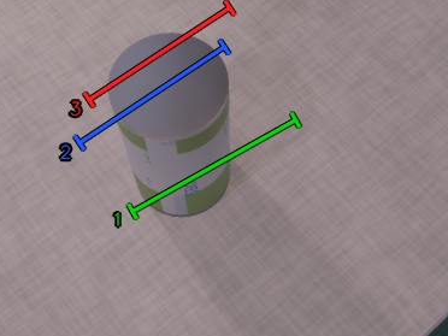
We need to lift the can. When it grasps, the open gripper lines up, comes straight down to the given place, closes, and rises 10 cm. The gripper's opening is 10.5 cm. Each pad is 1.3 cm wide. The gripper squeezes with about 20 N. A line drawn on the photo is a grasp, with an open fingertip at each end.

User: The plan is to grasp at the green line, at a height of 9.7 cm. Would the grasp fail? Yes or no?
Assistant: Yes
